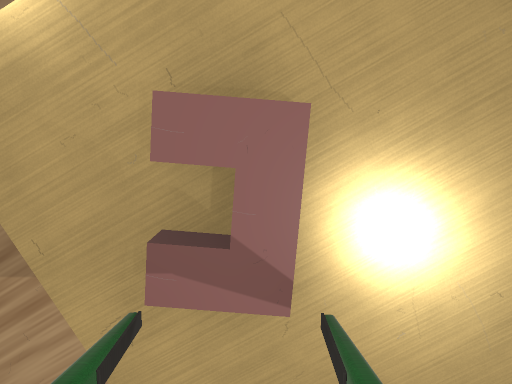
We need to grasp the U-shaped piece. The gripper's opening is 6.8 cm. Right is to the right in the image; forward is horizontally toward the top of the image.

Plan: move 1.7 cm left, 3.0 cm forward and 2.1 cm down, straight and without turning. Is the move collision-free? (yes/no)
no
